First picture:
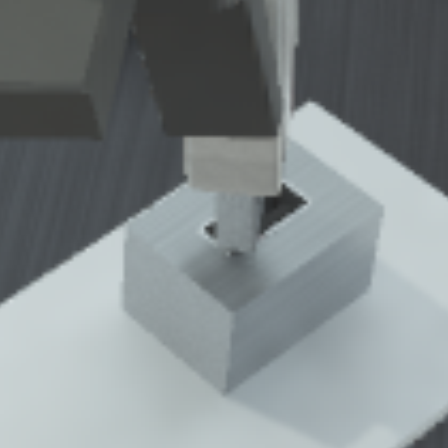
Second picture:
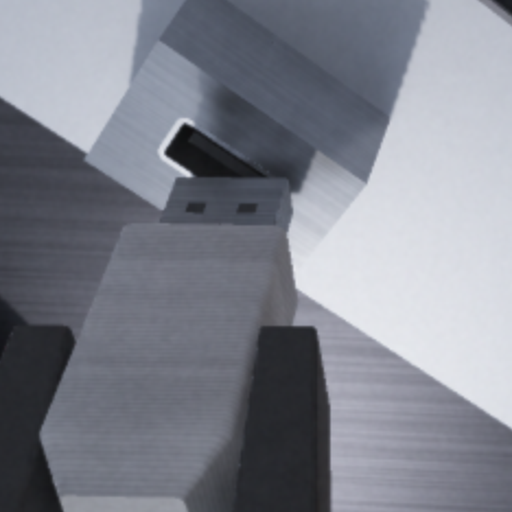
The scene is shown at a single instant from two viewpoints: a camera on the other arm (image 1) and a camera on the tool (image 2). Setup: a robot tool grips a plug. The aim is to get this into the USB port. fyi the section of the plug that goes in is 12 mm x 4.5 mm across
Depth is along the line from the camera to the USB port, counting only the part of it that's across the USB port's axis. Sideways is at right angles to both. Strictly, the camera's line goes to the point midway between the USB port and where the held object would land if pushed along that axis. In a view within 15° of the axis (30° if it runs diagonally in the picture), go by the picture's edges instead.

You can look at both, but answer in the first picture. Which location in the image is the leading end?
(242, 211)
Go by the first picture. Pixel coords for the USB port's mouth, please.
(255, 216)
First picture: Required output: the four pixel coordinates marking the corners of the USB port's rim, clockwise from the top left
(201, 229), (277, 178), (308, 202), (233, 254)
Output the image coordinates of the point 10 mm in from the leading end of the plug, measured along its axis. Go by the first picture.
(241, 154)
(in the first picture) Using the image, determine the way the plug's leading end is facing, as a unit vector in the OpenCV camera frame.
[0.11, 0.69, 0.71]
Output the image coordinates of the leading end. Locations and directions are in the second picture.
(235, 194)
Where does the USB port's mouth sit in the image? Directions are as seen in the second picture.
(224, 172)
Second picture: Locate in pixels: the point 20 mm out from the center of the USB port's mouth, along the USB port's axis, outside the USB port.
(170, 275)
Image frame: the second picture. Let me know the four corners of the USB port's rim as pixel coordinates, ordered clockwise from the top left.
(184, 120), (287, 189), (263, 221), (161, 153)
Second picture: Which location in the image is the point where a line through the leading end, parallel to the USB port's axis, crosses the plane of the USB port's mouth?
(239, 185)
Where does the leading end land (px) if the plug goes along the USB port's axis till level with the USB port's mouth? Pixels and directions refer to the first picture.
(241, 222)
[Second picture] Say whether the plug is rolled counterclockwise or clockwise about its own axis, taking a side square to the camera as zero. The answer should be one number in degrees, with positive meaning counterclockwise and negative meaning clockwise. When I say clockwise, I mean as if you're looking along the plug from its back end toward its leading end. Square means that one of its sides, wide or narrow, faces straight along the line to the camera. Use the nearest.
23
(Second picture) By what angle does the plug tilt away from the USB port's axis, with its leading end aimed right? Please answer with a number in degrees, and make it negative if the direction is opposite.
-5
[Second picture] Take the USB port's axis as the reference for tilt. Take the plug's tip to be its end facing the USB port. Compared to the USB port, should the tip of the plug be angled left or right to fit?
Right.
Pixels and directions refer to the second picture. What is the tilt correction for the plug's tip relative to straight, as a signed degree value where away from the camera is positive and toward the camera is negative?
+2°
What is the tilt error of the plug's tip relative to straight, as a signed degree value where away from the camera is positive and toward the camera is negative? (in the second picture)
-2°
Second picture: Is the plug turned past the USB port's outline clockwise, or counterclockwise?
counterclockwise
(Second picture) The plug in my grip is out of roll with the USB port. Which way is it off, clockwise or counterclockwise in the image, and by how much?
Counterclockwise, by 38°.
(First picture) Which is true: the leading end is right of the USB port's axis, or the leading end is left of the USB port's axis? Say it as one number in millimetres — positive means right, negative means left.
-1.6
